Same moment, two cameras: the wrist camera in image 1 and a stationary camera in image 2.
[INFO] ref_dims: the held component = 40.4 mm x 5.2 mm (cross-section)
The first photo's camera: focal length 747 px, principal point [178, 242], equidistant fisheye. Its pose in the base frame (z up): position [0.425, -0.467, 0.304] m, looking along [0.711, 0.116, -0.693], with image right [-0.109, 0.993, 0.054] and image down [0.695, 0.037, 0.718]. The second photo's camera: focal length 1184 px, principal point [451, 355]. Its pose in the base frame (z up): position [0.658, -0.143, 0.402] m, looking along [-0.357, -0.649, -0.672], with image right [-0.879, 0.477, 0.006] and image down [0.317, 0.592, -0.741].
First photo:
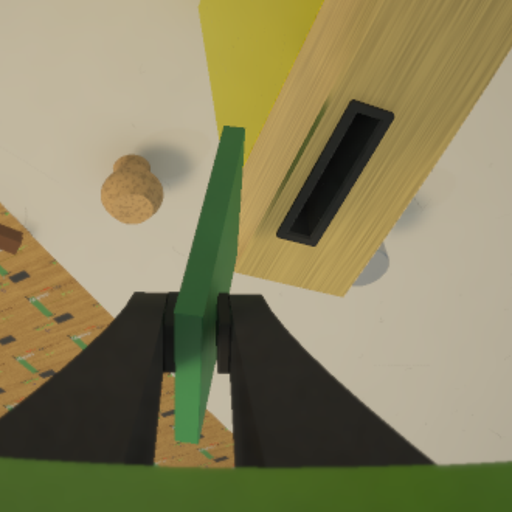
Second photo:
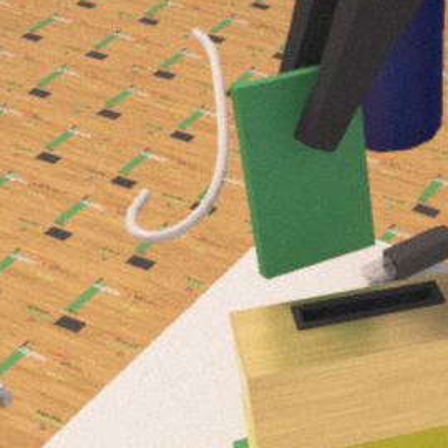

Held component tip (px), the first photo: [231, 193]
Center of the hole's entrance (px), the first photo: [332, 180]
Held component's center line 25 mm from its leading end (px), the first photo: [216, 260]
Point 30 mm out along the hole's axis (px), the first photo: [350, 265]
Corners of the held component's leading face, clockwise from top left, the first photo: [223, 125], [245, 127], [237, 254], [218, 251]
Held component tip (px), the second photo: [318, 260]
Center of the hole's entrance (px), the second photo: [368, 303]
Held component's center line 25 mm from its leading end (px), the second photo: [309, 187]
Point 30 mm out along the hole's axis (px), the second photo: [362, 221]
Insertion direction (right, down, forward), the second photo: [0.02, 0.79, 0.62]
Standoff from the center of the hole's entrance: 3.1 mm
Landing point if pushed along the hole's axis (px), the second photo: [319, 268]
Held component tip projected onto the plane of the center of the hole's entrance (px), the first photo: [230, 185]
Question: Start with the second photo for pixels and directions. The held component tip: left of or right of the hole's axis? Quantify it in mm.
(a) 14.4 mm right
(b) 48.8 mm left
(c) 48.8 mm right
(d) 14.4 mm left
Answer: d
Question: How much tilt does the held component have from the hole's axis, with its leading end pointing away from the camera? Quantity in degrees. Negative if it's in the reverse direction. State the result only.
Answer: -10
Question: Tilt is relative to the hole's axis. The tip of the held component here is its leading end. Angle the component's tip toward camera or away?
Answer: away
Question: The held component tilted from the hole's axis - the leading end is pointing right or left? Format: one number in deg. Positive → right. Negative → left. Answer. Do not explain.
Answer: 2
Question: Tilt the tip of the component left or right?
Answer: Left
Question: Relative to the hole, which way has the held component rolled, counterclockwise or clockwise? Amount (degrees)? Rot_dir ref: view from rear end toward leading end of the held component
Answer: 18° counterclockwise
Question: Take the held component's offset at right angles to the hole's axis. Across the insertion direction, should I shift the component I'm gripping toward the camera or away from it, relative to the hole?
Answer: I should shift it toward the camera.
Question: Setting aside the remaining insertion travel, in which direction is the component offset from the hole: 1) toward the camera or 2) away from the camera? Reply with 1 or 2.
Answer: 2
